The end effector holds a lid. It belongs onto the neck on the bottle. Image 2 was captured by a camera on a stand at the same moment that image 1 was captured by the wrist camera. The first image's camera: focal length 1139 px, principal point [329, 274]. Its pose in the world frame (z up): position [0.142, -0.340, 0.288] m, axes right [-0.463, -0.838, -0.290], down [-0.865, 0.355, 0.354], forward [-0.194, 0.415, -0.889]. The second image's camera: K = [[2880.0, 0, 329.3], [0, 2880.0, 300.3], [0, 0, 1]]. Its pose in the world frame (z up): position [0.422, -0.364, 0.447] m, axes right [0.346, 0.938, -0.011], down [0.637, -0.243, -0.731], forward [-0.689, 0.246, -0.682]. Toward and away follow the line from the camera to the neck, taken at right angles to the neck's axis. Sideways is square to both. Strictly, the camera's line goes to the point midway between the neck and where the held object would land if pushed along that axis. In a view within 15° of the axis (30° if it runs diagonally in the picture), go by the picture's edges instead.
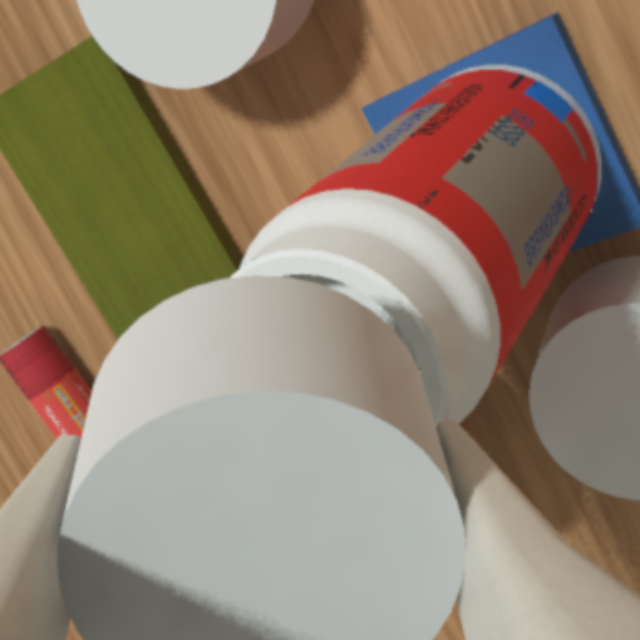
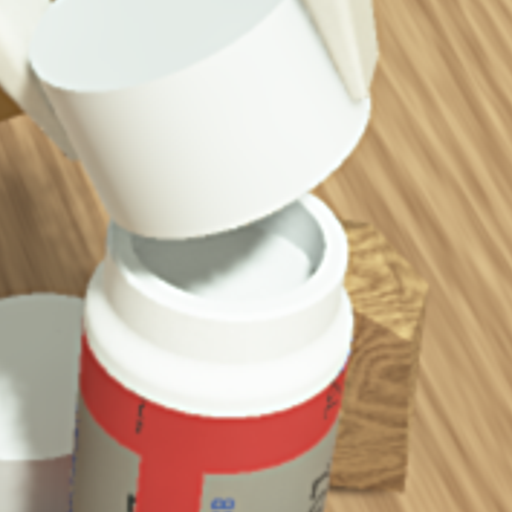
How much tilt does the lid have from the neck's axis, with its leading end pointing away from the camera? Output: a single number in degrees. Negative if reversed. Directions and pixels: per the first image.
+17
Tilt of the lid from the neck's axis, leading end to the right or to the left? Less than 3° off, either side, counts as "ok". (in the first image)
Left
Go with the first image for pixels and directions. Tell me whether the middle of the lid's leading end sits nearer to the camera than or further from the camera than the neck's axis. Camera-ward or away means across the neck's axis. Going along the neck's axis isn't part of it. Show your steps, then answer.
The first image: leading end at [260, 427], neck at [320, 372]
The second image: leading end at [235, 147], neck at [228, 237]
Let g be the gap along the axis, d the offset away from the first image's camera, and s the offset to the right in the first image
s ≈ -1.3 mm
In the first image it looks 10.5 mm out along the axis: 0.62 g + 0.79 d + 0.01 s = 10.5
In the second image it looks -0.4 mm across the axis (right is positive): 0.67 d - 0.74 s = -0.4
Solving: g = 19.5 mm, d = -2.0 mm
=> Nearer
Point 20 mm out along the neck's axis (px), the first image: [258, 444]
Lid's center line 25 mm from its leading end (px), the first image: [263, 551]
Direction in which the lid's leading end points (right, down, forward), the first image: [-0.07, -0.42, 0.90]
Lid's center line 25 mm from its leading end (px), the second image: [172, 14]
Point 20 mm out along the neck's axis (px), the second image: [239, 136]
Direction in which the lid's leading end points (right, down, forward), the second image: [0.35, 0.75, 0.55]
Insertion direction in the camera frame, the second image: [-0.11, 0.76, 0.64]
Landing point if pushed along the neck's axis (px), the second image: [224, 246]
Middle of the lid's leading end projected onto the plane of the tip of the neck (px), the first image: [321, 358]
